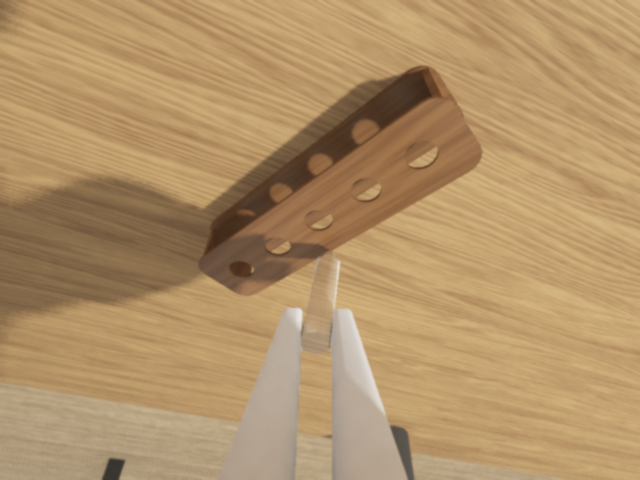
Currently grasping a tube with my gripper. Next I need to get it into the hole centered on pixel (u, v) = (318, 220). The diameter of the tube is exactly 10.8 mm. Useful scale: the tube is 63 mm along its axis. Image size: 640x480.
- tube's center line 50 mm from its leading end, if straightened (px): x=330, y=344

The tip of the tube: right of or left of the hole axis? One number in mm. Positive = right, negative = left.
5.5

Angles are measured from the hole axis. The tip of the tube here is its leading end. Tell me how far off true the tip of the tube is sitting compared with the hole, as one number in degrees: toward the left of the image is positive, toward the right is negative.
-5°

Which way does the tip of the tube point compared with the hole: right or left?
Right
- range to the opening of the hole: 17.3 cm

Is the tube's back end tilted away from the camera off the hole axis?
no

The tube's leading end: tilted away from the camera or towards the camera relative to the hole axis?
away
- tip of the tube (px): x=329, y=252
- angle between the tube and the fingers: 19°
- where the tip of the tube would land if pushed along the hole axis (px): x=329, y=252

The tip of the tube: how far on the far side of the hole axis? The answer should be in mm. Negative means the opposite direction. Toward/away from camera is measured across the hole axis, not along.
20.7
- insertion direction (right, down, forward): [0.01, -0.70, 0.71]
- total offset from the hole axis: 21.4 mm
